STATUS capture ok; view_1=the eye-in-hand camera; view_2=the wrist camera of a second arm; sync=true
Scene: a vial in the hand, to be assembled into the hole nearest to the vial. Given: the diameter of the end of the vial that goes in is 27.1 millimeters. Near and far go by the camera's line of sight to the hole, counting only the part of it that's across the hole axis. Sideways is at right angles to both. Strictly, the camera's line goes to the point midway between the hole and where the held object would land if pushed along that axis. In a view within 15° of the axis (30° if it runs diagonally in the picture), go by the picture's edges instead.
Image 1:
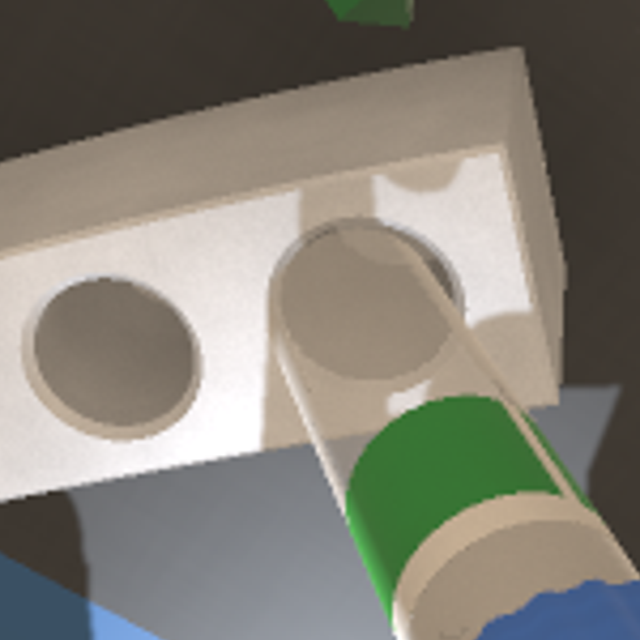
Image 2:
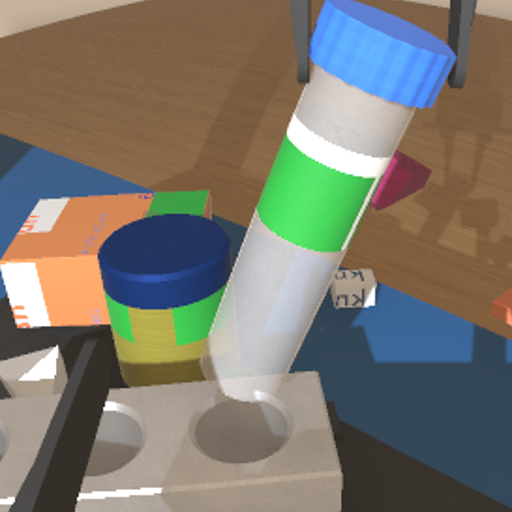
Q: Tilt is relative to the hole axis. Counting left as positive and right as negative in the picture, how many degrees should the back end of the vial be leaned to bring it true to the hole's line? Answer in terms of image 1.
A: 20°
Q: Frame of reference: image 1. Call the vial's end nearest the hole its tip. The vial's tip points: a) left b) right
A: a
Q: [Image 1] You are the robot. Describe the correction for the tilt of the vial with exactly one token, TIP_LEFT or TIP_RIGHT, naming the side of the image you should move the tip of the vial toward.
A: TIP_RIGHT
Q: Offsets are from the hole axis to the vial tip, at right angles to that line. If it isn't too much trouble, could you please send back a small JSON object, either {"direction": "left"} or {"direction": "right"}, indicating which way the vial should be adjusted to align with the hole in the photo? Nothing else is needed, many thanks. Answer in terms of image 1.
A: {"direction": "right"}
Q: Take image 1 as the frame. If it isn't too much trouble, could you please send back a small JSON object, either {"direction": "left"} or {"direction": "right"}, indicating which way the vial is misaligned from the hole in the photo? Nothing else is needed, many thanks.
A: {"direction": "left"}
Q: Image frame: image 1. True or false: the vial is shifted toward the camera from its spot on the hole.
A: True
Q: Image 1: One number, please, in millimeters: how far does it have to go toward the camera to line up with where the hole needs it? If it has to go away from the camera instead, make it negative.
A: -7.5 mm
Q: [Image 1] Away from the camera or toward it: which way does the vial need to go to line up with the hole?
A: away
